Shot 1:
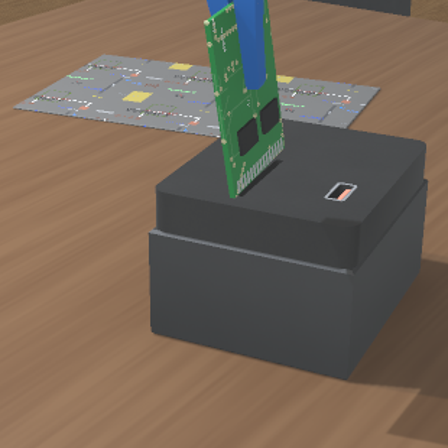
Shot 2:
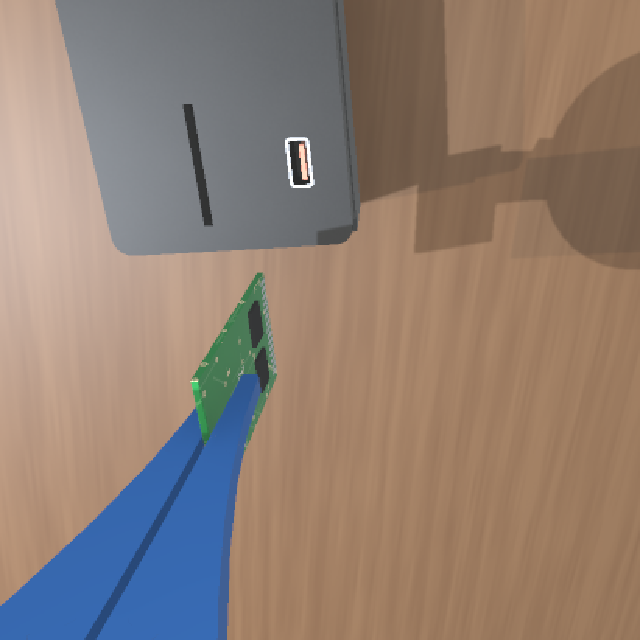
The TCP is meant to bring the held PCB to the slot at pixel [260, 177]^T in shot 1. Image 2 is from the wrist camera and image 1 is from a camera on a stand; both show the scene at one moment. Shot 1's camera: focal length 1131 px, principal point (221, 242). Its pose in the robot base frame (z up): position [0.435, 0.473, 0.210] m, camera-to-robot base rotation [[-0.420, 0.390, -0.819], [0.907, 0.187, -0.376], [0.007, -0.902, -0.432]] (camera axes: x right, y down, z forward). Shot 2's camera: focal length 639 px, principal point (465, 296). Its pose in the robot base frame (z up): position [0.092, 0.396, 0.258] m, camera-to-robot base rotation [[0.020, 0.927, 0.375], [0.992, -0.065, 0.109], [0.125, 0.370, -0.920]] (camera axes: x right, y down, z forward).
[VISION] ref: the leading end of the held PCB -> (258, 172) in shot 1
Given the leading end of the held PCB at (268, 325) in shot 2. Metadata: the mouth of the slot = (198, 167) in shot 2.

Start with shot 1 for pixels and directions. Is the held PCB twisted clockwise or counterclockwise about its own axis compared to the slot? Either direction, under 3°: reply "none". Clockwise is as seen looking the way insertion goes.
none
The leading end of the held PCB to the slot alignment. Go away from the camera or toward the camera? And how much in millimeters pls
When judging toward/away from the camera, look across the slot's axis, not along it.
44 mm away
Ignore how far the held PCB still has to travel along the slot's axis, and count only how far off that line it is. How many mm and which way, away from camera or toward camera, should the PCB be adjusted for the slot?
44 mm away from the camera.
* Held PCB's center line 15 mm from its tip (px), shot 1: (252, 122)
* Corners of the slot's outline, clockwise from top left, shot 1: (235, 195), (276, 159), (283, 160), (242, 196)
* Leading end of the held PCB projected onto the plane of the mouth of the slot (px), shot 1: (257, 235)
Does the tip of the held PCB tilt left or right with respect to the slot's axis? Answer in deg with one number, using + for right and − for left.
8.1
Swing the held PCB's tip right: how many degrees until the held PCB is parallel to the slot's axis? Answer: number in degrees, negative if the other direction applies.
-8.1
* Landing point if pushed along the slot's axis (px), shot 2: (278, 299)
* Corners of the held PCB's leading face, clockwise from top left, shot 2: (257, 272), (263, 272), (277, 374), (271, 374)
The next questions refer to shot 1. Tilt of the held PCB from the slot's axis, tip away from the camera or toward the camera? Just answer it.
Away
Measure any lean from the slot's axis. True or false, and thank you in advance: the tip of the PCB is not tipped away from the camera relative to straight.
False
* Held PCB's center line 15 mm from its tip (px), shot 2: (253, 355)
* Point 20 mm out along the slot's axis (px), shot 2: (177, 181)
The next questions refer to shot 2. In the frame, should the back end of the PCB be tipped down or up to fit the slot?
up
